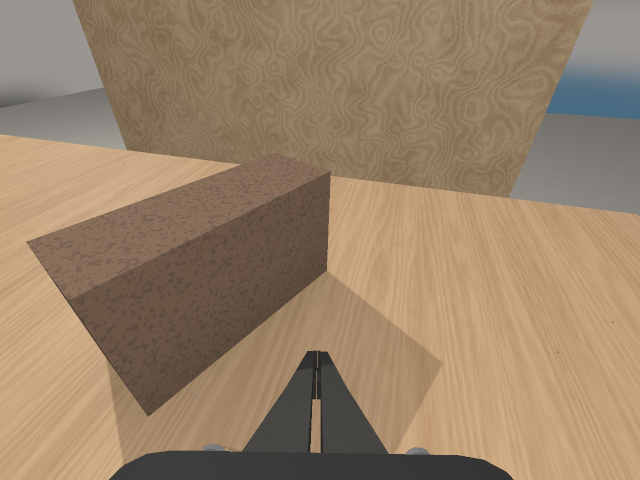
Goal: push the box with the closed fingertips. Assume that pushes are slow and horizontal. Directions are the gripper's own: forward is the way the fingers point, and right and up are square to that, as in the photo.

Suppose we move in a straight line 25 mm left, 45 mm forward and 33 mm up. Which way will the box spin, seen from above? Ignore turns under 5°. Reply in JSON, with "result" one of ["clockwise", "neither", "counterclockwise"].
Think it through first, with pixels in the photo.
The push goes from (317, 358) to (276, 274).
In the photo, it goes mostly up.
The center of mass is at (223, 260). Projected to the push's height, it's at (230, 294).
The push's line passes right of the center of mass.
Pushing up, right of the center of mass, turns it counterclockwise.
Answer: {"result": "counterclockwise"}

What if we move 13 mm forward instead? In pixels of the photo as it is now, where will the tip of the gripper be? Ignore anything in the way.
(316, 348)

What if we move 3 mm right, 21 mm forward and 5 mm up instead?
(324, 333)
